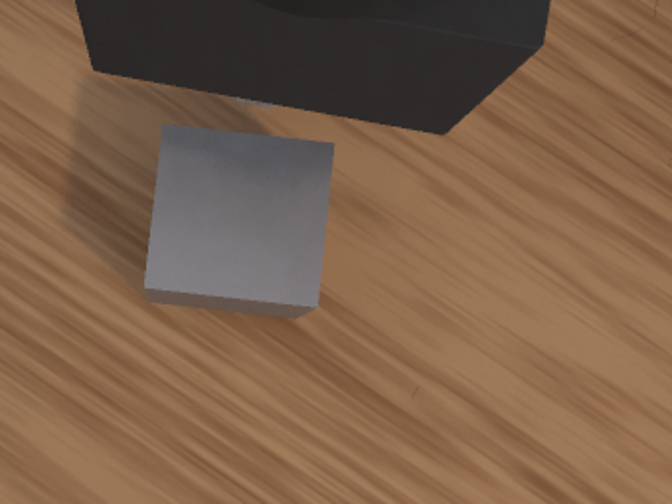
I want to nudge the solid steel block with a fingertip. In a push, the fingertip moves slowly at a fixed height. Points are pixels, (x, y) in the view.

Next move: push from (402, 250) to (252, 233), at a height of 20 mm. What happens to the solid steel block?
It slides along with almost no turn.

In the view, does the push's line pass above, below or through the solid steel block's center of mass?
Through it

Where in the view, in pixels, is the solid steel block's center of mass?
(234, 228)

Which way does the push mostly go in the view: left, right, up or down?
left
